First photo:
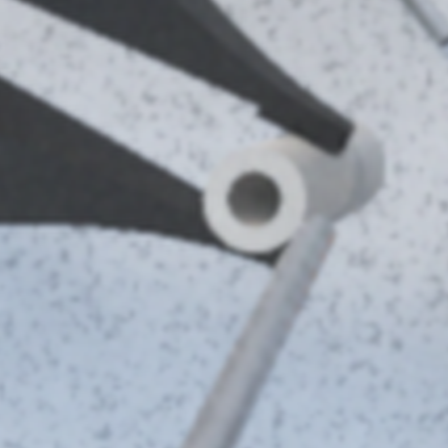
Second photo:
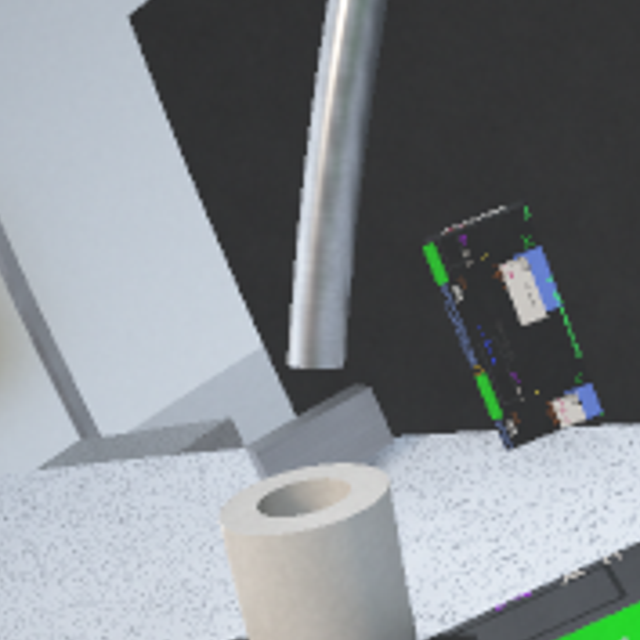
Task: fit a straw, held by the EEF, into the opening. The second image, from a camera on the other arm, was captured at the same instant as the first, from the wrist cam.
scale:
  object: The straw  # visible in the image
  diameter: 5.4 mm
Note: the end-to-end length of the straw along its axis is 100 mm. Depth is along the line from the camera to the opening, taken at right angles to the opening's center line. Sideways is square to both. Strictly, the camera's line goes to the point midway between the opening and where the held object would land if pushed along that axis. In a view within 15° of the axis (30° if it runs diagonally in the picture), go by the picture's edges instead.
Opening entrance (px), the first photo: (254, 199)
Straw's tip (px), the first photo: (317, 233)
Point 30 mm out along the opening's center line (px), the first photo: (183, 229)
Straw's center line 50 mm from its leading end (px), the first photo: (229, 405)
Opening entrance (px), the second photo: (303, 497)
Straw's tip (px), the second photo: (315, 364)
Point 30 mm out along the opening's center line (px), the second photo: (250, 152)
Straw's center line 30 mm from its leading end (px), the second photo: (350, 44)
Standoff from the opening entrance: 8.5 mm
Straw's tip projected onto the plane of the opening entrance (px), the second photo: (329, 448)
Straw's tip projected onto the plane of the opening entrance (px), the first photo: (332, 225)
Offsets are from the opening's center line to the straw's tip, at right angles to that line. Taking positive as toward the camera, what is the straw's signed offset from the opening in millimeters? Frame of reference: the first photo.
+9.0 mm
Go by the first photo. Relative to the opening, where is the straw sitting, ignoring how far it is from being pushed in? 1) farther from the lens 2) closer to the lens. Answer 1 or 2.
2
